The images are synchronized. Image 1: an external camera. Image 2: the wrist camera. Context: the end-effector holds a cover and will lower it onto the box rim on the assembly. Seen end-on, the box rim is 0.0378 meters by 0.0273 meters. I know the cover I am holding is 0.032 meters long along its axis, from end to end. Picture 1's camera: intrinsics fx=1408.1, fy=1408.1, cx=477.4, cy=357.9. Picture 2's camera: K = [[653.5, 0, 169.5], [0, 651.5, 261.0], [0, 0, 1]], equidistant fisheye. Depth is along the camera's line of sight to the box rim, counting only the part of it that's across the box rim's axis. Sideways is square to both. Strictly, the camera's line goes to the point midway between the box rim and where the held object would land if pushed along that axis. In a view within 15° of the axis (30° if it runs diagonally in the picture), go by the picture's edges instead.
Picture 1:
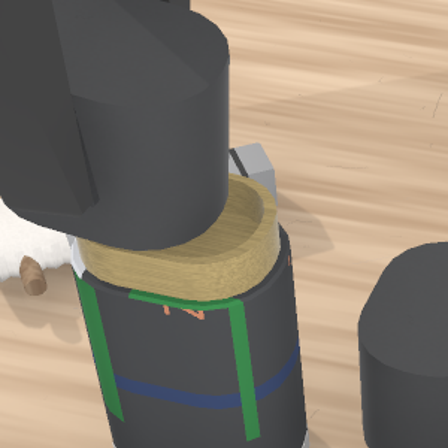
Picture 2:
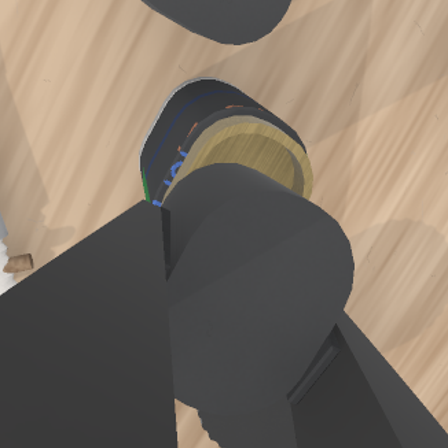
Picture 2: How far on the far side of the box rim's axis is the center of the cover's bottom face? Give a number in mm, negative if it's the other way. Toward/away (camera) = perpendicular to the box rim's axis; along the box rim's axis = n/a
7
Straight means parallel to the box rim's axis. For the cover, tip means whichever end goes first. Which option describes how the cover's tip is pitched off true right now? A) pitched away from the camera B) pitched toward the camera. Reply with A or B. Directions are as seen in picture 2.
A
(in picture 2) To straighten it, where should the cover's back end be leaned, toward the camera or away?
It should be leaned away from the camera.
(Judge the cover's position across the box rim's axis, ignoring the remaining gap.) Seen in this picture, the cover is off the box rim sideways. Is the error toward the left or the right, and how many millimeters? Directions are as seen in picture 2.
Toward the left, 10 mm
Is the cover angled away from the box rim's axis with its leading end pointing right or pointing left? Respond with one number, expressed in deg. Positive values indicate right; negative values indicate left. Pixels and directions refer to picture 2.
-5
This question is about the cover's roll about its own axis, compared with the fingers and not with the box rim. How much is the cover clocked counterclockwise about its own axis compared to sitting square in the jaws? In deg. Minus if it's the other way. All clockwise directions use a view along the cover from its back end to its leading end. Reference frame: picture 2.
0
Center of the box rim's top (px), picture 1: [174, 210]
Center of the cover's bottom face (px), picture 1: [114, 185]
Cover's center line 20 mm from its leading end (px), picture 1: [108, 98]
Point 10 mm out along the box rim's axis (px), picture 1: [167, 167]
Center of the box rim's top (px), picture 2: [238, 207]
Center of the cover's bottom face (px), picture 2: [214, 257]
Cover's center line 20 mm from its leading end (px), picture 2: [235, 287]
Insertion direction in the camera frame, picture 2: [-0.09, -0.39, 0.92]
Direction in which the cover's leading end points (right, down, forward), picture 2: [-0.14, -0.29, 0.95]
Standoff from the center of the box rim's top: 3 mm
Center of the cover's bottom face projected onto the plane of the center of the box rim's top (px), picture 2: [212, 252]
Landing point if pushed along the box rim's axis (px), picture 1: [116, 199]
